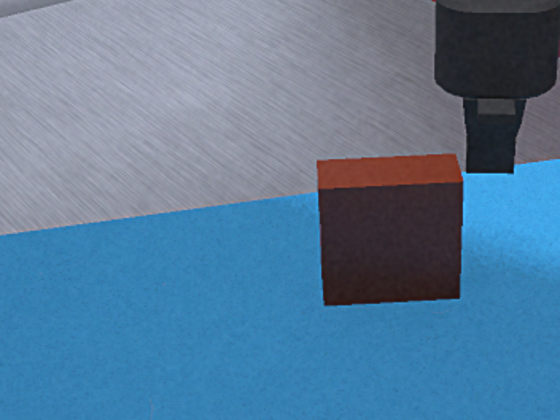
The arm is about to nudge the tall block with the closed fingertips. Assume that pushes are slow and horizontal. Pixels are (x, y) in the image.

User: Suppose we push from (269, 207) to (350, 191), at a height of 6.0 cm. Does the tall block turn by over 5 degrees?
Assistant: No.
